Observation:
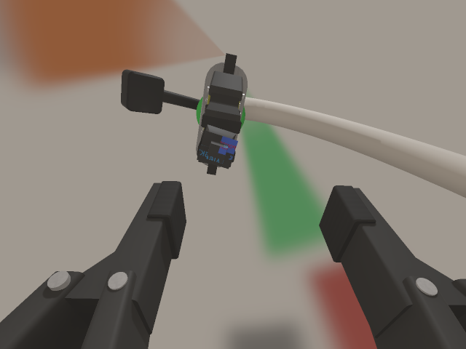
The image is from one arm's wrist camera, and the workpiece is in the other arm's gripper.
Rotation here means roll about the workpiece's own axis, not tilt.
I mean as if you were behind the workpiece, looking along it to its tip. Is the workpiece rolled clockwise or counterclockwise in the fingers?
counterclockwise
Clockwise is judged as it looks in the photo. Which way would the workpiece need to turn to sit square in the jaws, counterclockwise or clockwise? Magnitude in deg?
counterclockwise, 7.4°
